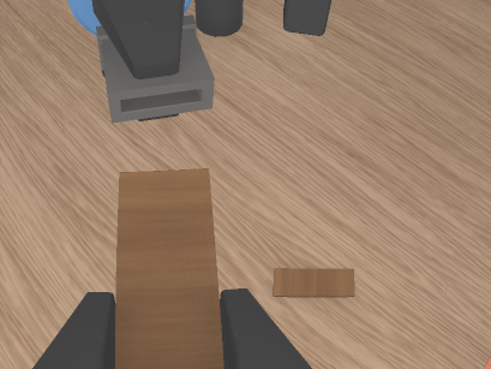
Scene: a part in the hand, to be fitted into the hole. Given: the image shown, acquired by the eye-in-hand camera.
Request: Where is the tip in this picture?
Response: (164, 173)

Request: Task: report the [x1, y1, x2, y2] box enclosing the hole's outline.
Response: [120, 89, 202, 113]

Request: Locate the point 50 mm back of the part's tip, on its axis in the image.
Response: (168, 345)

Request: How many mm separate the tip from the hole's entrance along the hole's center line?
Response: 28 mm

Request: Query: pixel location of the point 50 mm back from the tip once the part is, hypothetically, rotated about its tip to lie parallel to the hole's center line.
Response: (203, 336)

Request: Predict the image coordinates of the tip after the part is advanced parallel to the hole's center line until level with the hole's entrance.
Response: (149, 108)

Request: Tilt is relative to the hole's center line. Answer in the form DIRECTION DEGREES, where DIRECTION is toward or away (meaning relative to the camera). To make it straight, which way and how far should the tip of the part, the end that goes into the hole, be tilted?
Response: away 7.9

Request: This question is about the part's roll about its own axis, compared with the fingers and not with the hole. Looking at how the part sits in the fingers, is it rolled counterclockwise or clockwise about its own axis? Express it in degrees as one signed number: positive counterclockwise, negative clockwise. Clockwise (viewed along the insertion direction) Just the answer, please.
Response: +3.0

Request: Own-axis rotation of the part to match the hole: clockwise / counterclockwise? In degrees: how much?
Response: Clockwise, 3.0 deg

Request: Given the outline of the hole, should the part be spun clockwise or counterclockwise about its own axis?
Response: Clockwise
